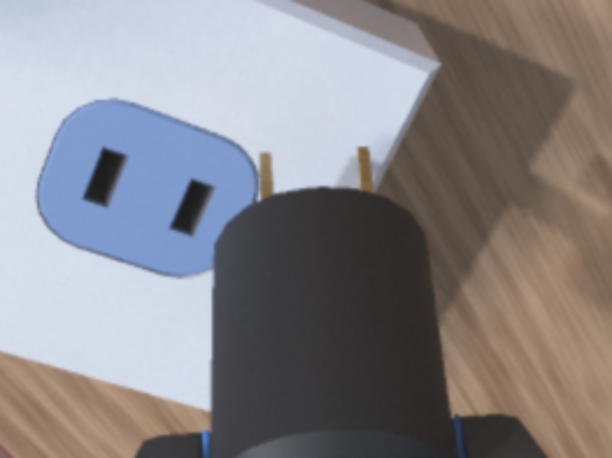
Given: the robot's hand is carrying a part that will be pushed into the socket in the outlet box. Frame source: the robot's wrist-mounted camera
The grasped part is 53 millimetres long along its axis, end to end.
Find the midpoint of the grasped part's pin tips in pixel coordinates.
(315, 165)
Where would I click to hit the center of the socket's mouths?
(149, 193)
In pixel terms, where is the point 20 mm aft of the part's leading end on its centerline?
(322, 279)
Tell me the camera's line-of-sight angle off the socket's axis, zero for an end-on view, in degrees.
26
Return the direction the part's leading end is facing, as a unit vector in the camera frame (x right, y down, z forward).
[-0.06, -0.77, 0.63]
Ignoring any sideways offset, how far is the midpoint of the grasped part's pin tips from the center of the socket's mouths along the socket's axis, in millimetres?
8.6 mm
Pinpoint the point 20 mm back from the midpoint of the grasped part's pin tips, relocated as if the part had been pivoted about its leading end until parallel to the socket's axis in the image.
(336, 236)
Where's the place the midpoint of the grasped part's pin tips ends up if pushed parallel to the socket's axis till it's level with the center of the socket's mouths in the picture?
(307, 138)
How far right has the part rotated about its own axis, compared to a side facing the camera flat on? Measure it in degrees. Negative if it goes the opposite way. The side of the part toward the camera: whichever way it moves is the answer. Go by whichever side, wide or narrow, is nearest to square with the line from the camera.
0
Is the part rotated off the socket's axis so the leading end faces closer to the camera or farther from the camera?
closer
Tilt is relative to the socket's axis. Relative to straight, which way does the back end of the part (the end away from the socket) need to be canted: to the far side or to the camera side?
Camera side
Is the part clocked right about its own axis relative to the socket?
no
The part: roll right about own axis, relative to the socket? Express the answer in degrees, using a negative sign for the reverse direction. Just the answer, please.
-29
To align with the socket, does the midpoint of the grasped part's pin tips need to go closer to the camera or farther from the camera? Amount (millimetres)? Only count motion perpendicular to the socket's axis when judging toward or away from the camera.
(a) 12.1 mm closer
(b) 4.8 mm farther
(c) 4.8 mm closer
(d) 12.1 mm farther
b
